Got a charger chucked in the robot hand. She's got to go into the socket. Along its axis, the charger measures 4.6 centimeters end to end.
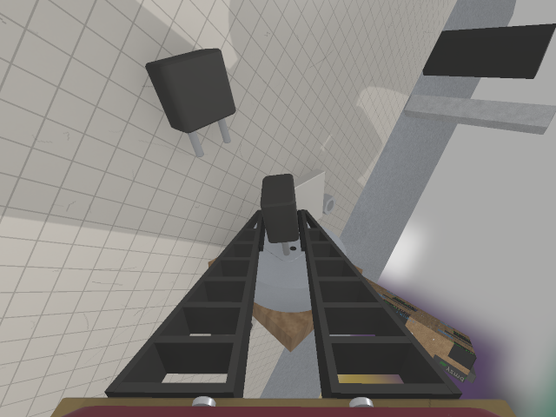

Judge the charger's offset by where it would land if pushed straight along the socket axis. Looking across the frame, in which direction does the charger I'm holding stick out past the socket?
To the right.
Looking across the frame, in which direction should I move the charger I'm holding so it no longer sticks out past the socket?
To the left.
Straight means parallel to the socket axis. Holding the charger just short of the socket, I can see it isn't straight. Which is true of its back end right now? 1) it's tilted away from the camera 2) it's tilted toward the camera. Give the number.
2
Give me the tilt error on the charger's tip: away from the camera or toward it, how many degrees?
Away from the camera, 10°
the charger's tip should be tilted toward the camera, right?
yes
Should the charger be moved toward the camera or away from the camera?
away from the camera
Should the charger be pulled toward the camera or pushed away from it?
pushed
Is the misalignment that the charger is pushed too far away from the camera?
No
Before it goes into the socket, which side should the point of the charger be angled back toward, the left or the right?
It should be angled back toward the left.
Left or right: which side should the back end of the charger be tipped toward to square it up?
Right
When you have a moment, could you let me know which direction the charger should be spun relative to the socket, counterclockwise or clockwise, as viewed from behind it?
Counterclockwise
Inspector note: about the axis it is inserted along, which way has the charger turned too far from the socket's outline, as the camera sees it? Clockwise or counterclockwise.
clockwise
